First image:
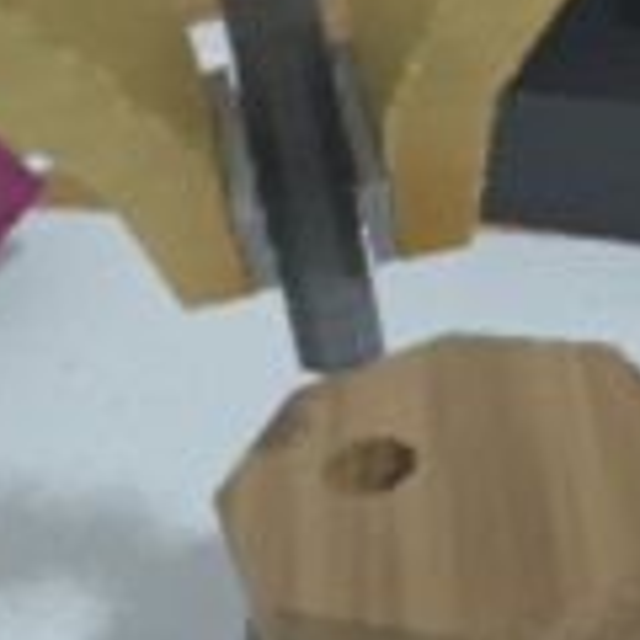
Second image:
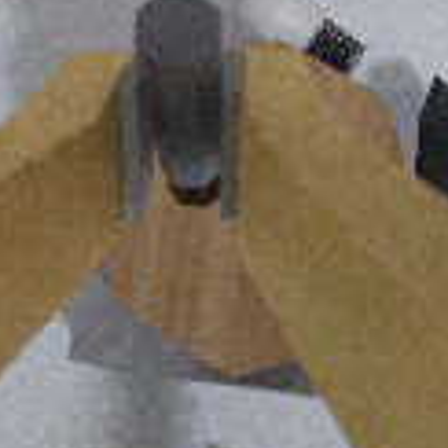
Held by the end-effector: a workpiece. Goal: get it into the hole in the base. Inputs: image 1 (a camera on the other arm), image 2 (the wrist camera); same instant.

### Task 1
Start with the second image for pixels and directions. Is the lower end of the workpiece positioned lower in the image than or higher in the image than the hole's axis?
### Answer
lower

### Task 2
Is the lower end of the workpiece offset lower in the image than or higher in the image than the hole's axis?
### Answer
lower

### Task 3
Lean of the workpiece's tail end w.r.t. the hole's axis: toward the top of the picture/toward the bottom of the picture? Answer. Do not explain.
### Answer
up

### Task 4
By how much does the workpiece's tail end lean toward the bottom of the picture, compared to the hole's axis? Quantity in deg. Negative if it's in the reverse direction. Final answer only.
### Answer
-5
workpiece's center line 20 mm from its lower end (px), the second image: [187, 107]
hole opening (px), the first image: [368, 466]
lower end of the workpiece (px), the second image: [192, 157]
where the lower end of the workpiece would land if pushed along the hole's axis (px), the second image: [197, 182]
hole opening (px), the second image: [199, 175]

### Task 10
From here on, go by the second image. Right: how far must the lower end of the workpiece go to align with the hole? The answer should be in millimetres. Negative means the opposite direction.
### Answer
0.1
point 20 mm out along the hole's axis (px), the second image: [192, 143]
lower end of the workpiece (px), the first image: [341, 353]
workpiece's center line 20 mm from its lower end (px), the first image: [306, 186]
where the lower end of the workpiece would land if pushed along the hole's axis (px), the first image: [368, 472]
